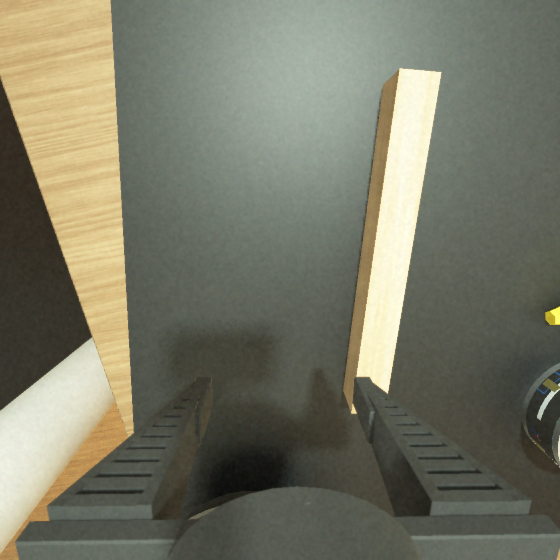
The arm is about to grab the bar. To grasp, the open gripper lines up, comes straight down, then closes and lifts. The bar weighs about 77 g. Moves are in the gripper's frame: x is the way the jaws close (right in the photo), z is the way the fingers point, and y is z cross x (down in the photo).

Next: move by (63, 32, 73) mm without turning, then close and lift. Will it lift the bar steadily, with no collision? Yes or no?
Yes
